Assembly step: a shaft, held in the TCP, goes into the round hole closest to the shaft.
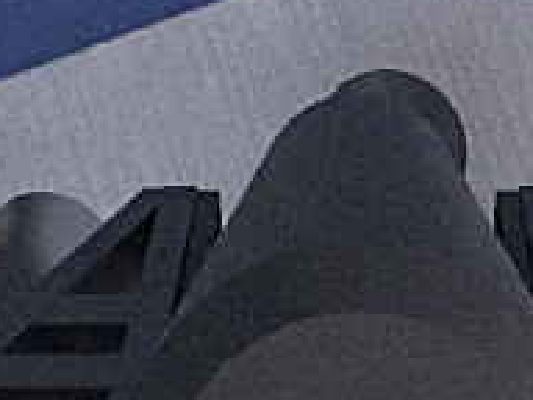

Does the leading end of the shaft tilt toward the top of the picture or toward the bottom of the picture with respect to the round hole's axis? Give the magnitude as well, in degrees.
0 degrees
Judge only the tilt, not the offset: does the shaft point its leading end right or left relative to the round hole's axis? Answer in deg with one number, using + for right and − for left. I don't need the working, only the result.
-5
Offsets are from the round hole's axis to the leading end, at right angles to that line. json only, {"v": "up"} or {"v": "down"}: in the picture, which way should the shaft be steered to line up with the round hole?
{"v": "down"}
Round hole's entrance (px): (386, 151)
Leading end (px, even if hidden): (358, 191)
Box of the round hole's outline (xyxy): [306, 69, 467, 235]
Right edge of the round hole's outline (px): (467, 152)
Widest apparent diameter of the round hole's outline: 166 px
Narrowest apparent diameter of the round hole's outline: 160 px
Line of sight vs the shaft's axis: 9 degrees
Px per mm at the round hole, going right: 8.3
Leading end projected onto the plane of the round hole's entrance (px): (384, 143)
